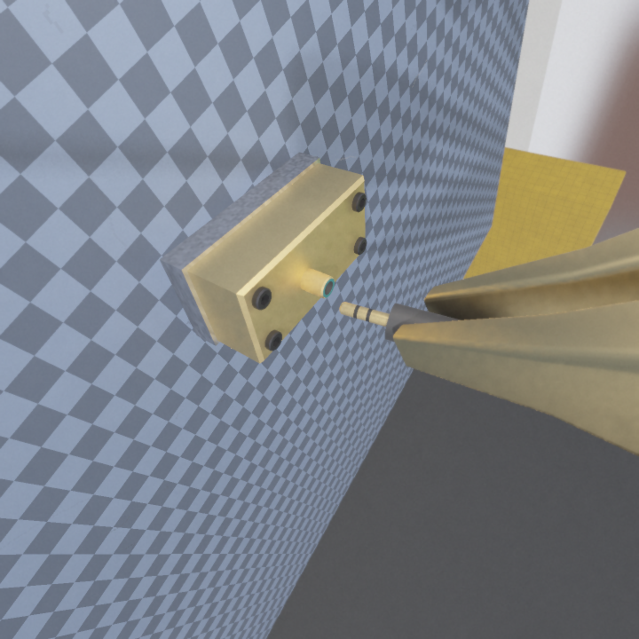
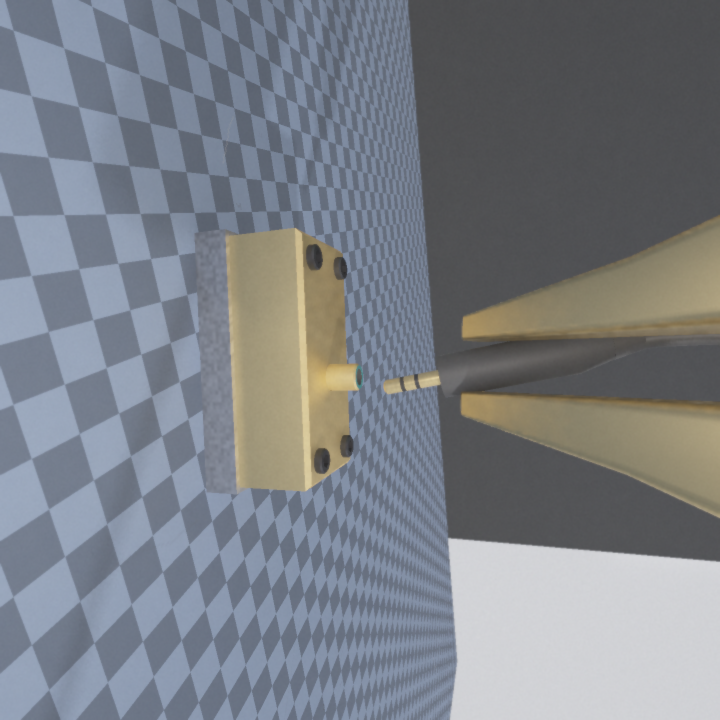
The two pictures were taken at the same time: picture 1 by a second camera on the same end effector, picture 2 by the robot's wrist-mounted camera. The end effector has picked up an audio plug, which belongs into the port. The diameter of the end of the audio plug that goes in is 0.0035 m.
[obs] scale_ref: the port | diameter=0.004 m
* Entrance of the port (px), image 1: (328, 288)
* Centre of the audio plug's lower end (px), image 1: (341, 307)
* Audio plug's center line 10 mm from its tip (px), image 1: (376, 317)
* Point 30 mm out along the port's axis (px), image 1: (429, 329)
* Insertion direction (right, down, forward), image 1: [-0.82, -0.38, 0.42]
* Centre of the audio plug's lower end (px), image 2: (384, 387)
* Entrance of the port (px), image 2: (359, 377)
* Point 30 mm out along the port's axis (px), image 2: (488, 374)
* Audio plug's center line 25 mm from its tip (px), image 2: (490, 367)
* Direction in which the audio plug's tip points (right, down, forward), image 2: [-0.94, 0.19, 0.29]
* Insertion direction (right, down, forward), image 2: [-0.95, 0.02, 0.31]
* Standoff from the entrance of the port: 6 mm
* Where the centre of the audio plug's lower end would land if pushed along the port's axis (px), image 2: (362, 387)
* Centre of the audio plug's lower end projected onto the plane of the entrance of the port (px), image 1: (323, 299)
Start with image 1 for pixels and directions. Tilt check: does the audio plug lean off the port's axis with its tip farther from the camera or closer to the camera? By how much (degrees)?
7° closer
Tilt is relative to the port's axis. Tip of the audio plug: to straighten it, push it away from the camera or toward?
Away
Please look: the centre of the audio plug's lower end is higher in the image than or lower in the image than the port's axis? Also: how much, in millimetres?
4 mm lower
